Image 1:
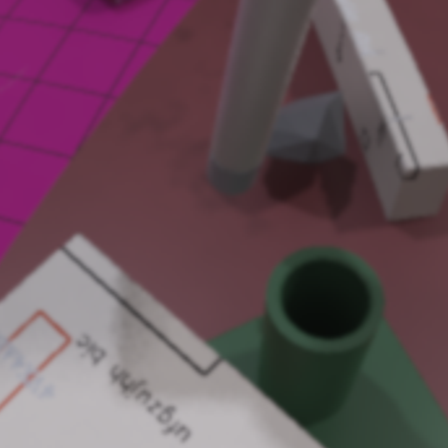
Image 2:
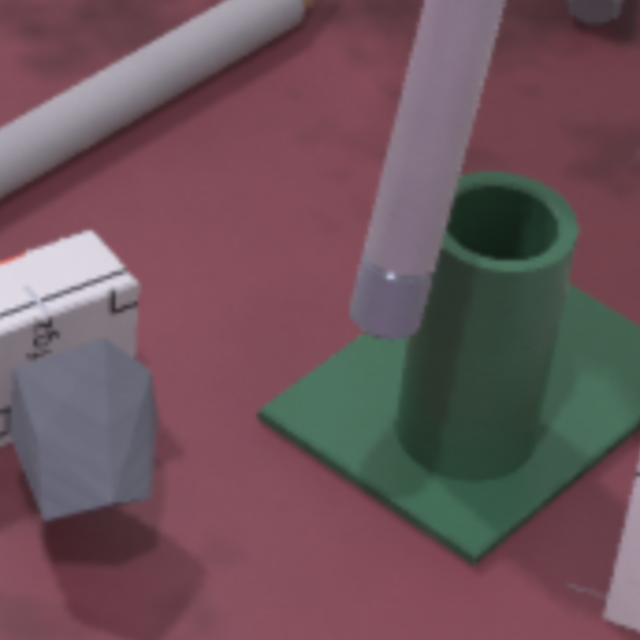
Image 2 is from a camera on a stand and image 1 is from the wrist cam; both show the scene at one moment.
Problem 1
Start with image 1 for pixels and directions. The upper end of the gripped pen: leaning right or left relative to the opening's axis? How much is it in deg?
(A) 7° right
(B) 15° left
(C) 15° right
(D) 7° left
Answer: A
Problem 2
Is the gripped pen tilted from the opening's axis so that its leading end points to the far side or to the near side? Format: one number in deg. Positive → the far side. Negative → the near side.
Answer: +9
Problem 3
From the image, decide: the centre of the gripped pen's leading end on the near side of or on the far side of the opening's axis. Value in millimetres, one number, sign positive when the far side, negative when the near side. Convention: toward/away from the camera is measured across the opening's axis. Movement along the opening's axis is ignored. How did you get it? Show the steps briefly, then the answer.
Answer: Image 1: leading end at (231, 174), opening at (325, 297)
Image 2: leading end at (383, 322), opening at (502, 220)
Let g be the gap along the axis, d the offset away from image 1's camera, and s the offset to the right in image 1
s ≈ -22.2 mm
In image 1 it looks 20.7 mm out along the axis: 0.47 g + 0.87 d + 0.13 s = 20.7
In image 2 it looks -17.9 mm out along the axis: 0.77 g - 0.26 d + 0.59 s = -17.9
Solving: g = 2.5 mm, d = 25.8 mm
So: +25.8
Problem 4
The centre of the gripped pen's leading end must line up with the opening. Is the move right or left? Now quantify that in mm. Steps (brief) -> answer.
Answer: Leading end at (231, 174), opening at (325, 297)
Gap along the axis ≈ 2.2 mm
Pushed straight in, it lands at (231, 180)
Its miss has a component of 107.6 px left
Scale that way ≈ 4.85 px/mm
Offset = 107.6 / 4.85 = 22.2 mm
So: 22.2 mm right
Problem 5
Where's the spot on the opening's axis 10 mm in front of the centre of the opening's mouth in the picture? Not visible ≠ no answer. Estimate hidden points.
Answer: (332, 273)
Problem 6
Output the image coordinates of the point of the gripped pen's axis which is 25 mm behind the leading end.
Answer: (246, 115)
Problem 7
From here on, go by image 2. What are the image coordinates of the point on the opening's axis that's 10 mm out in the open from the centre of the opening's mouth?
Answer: (510, 171)
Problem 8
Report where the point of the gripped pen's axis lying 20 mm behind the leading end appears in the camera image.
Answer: (411, 209)
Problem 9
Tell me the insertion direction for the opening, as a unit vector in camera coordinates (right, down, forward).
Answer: [-0.09, 0.71, 0.70]
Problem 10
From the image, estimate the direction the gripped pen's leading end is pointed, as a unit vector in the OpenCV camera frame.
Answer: [-0.19, 0.80, 0.56]
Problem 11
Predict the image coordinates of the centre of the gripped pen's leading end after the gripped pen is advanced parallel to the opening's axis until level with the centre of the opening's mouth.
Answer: (381, 333)
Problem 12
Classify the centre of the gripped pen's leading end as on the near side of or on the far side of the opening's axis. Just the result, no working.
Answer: near side
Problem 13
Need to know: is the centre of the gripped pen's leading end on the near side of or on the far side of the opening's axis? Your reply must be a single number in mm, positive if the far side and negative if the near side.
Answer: -30.3
